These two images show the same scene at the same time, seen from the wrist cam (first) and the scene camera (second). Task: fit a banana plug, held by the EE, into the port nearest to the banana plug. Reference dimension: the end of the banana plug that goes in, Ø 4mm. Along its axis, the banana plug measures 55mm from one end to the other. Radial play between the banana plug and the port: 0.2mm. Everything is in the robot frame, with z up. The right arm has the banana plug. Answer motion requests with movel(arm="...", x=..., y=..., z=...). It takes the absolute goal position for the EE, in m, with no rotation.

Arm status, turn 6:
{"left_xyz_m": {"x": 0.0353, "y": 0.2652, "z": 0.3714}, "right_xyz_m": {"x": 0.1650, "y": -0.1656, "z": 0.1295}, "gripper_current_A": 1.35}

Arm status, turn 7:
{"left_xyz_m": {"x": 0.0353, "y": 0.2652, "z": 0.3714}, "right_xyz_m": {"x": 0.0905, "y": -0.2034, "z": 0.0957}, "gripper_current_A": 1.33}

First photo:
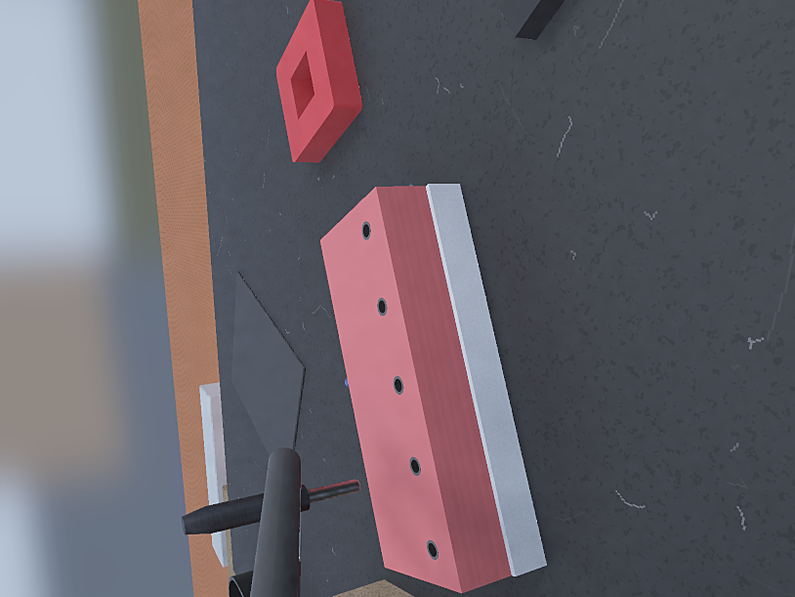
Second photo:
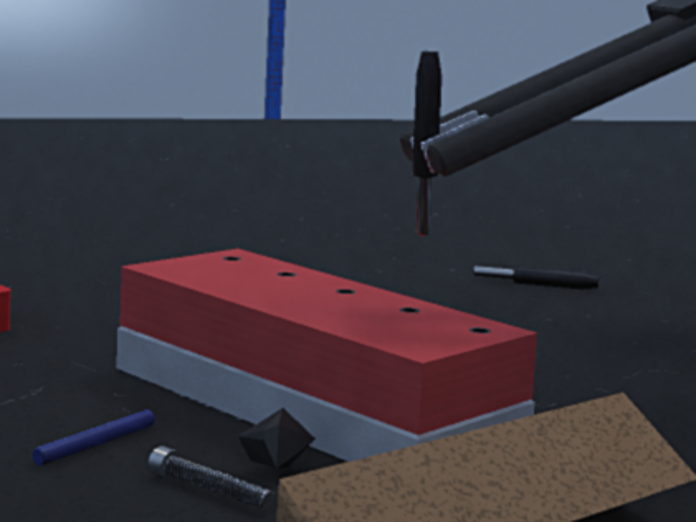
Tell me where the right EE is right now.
{"x": 0.0905, "y": -0.2034, "z": 0.0957}
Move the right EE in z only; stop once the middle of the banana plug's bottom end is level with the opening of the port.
movel(arm="right", x=0.0905, y=-0.2034, z=0.0727)
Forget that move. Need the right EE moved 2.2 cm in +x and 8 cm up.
movel(arm="right", x=0.1125, y=-0.2034, z=0.1757)
